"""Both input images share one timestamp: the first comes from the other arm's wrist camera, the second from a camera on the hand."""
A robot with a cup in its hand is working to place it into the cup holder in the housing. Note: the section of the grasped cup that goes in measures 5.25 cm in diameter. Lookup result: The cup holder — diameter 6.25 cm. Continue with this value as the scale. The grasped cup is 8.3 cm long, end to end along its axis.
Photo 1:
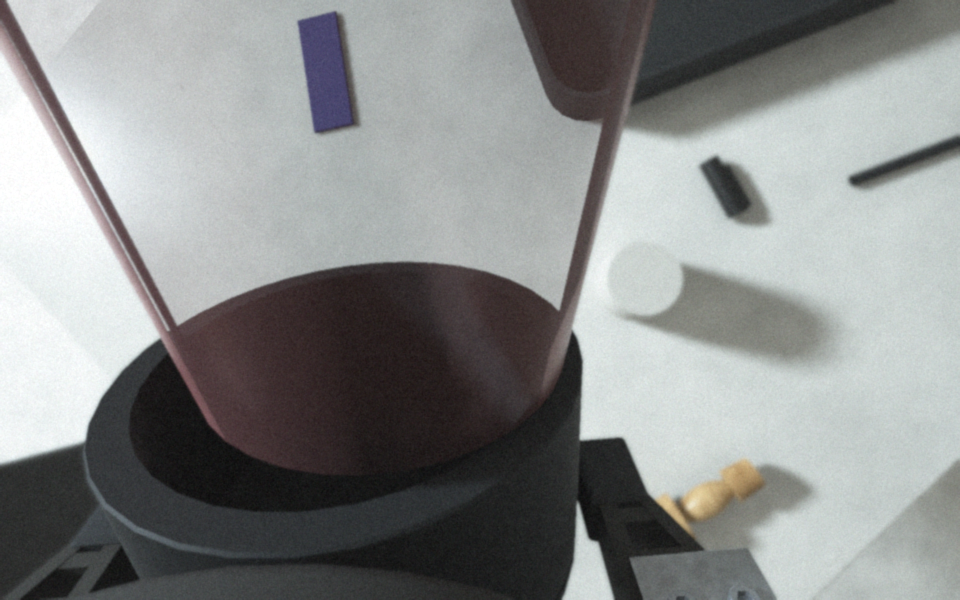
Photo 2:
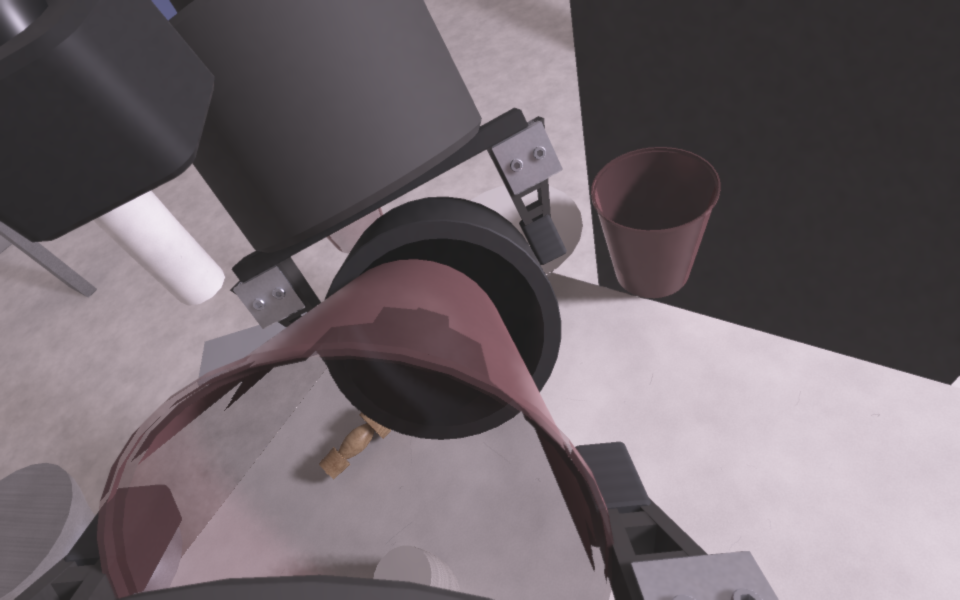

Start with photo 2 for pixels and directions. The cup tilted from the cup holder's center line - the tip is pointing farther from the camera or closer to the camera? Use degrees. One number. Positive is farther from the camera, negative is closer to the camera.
-0.4
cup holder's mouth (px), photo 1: [350, 353]
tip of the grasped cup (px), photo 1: [388, 342]
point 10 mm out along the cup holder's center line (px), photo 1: [339, 298]
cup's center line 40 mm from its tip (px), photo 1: [356, 50]
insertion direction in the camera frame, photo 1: [0.05, 0.88, 0.47]
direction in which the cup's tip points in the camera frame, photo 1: [0.01, 0.88, 0.48]
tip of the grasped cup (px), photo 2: [415, 344]
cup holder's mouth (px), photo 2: [442, 338]
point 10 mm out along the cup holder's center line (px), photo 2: [442, 353]
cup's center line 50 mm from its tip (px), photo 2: [391, 447]
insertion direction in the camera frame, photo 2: [-0.06, -0.35, 0.93]
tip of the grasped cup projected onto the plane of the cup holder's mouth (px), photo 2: [416, 339]
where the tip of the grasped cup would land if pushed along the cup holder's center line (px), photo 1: [391, 363]
